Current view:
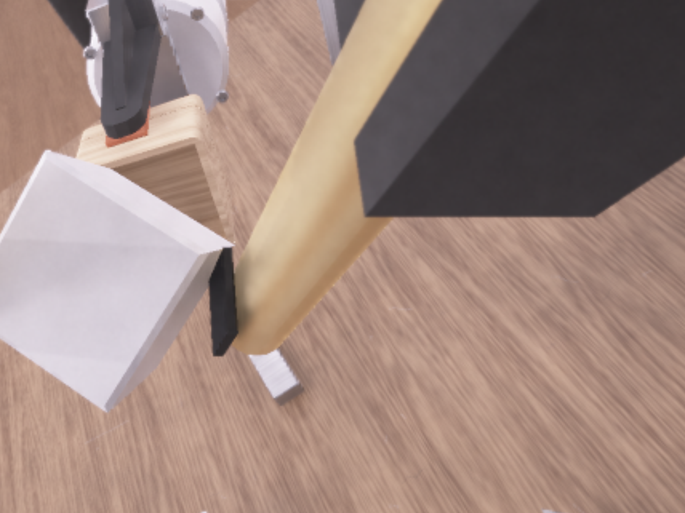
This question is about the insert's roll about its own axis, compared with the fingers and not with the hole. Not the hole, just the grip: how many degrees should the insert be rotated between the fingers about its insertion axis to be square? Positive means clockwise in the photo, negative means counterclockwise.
-31°
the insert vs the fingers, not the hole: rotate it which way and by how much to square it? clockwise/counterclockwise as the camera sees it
counterclockwise, 31°
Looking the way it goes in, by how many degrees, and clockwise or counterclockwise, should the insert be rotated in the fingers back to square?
It should be rotated 31° counterclockwise back to square.
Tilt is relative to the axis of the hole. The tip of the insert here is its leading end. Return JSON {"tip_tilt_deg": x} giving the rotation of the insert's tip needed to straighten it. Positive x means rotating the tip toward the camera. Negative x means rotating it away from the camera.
{"tip_tilt_deg": 32}
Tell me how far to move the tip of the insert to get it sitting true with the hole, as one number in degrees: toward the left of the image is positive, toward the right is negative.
13°
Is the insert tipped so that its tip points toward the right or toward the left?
Its tip points toward the right.
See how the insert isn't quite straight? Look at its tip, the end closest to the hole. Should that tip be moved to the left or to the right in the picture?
Left
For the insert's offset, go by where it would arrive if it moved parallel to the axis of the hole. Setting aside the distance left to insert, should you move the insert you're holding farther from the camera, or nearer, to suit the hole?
Farther
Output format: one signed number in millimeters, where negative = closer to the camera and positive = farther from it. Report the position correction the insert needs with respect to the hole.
8.7
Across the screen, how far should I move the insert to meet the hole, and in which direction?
3.5 mm to the right
